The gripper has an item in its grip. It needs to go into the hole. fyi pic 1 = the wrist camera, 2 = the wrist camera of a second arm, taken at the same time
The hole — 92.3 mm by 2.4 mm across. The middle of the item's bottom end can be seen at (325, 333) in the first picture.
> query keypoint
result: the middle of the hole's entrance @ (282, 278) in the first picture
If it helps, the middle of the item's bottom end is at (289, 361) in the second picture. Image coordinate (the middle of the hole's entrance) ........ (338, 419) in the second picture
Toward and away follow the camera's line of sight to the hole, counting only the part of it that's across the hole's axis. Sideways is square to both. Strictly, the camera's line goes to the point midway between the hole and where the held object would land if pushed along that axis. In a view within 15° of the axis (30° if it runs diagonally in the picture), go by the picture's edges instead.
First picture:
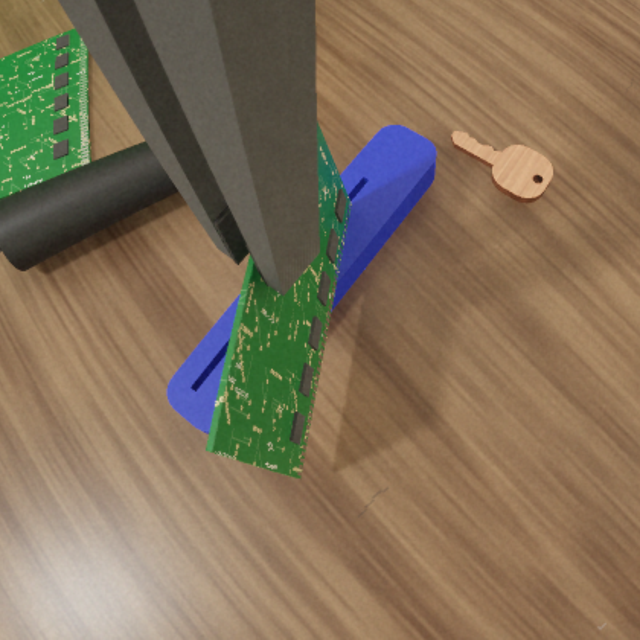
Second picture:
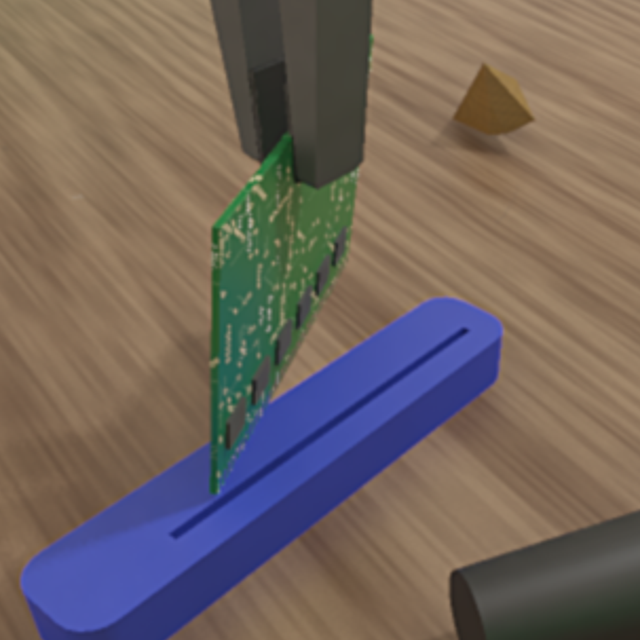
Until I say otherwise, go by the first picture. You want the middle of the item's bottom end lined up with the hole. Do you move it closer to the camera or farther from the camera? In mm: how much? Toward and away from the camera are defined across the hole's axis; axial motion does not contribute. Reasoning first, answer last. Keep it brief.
The first picture: lower end at (325, 333), hole at (282, 278)
The second picture: lower end at (289, 361), hole at (338, 419)
Let g be the gap along the axis, d the offset away from the first picture's camera, and s the offset to the right in the first picture
s ≈ 5.4 mm
In the first picture it looks -21.0 mm out along the axis: 0.42 g + 0.91 d - 0.03 s = -21.0
In the second picture it looks 14.4 mm out along the axis: 0.75 g - 0.64 d - 0.17 s = 14.4
Solving: g = 0.6 mm, d = -23.2 mm
Answer: Farther, 23.2 mm
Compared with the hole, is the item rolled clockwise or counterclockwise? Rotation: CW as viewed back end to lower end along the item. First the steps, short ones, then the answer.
Across its lower end, its midline runs from (299, 471) to (348, 210)
Matched to the hole, that would run from (241, 444) to (404, 226)
So it's rolled about 27° counterclockwise
Answer: Counterclockwise
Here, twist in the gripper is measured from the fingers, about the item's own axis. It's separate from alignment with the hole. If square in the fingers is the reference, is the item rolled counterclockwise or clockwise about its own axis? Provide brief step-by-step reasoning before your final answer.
Across its lower end, its midline runs from (299, 471) to (348, 210)
Square in the fingers, that would run from (241, 444) to (404, 226)
So it's rolled about 27° counterclockwise
Answer: Counterclockwise
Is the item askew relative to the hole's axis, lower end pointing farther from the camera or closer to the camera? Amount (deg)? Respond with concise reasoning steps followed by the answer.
Lower end at (325, 333)
30 mm back along its center line: (298, 299)
If it were straight, that would be at (311, 300)
The difference has a component of 6.7 px farther from the camera
At about 3.47 px/mm, that's 6.7 / 3.47 = 1.9 mm
Its back end leans asin(1.9 / 30) = 4° that way, so its lower end points closer to the camera
Answer: Closer, 4°
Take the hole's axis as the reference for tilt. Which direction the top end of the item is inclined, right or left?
It is inclined to the left.
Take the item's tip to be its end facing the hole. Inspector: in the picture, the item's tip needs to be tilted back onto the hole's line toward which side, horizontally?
Left
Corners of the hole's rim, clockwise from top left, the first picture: (361, 179), (366, 183), (198, 388), (193, 383)
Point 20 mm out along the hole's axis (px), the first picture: (270, 253)
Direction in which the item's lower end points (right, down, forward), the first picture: [0.17, 0.39, 0.90]
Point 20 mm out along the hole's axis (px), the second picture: (335, 348)
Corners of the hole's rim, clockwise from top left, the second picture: (174, 529), (459, 329), (467, 333), (182, 535)
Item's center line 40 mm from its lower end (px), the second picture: (299, 217)
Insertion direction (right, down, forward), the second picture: [-0.05, 0.77, 0.64]
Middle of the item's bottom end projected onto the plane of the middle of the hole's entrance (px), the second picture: (289, 363)
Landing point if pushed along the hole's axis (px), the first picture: (325, 333)
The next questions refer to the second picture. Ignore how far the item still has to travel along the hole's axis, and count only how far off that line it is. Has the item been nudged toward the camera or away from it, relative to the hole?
Away from it
